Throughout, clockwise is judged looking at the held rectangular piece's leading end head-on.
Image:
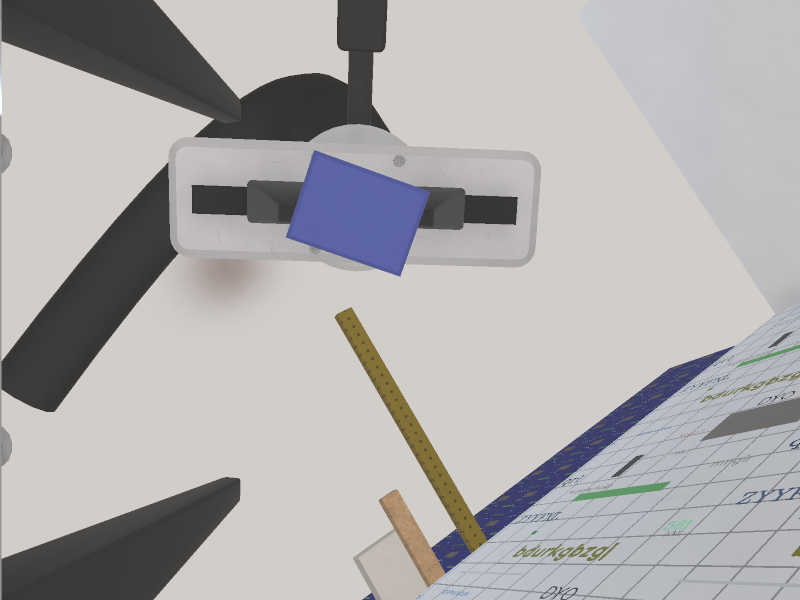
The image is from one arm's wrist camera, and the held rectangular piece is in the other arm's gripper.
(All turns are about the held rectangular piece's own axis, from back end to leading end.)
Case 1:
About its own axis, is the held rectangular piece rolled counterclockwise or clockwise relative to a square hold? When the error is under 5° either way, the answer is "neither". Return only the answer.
Clockwise
